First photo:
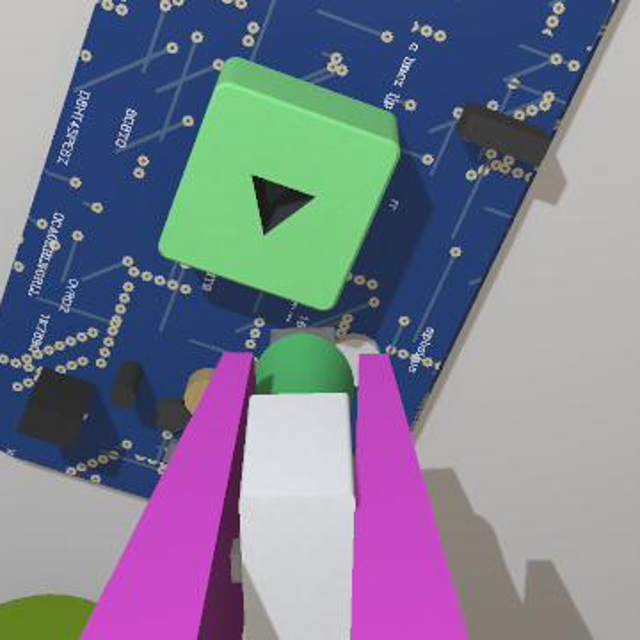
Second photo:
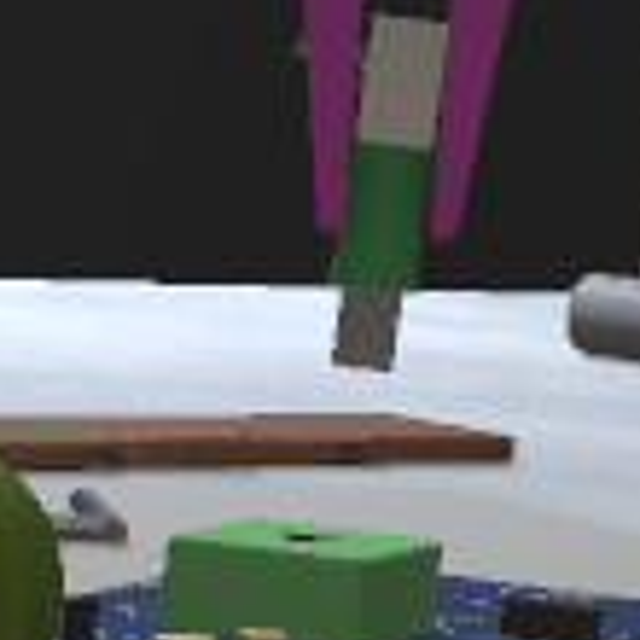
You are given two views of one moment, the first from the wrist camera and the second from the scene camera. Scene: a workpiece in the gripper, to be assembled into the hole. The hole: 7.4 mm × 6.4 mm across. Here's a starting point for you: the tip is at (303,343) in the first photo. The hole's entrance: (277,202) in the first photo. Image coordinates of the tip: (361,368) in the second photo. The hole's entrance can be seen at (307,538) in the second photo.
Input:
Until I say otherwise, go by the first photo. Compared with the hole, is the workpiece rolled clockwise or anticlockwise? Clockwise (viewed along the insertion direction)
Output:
Anticlockwise

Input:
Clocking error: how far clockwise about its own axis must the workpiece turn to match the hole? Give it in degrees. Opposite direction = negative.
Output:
22

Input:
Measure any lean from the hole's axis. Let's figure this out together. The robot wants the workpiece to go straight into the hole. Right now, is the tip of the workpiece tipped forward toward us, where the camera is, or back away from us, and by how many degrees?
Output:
Back away from us, 4 degrees.

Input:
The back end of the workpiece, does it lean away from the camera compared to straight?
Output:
No

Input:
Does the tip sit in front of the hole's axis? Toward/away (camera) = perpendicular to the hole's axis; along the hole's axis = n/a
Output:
No

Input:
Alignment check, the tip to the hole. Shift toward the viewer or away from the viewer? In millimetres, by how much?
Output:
Toward, 6.0 mm

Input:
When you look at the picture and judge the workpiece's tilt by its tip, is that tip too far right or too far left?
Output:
The tip is too far left.

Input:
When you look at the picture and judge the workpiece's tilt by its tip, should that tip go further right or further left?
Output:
The tip should go further right.

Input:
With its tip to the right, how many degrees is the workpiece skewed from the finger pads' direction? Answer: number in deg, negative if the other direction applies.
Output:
-3
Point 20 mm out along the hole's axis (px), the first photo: (263,295)
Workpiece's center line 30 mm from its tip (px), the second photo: (405,66)
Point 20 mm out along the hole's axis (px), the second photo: (329,337)
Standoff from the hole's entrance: 17.7 mm
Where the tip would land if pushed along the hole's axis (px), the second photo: (341,549)
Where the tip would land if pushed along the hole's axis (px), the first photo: (310,256)

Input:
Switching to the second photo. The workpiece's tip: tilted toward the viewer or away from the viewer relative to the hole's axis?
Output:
Toward

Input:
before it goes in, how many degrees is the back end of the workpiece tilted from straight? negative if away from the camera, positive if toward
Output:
-3°
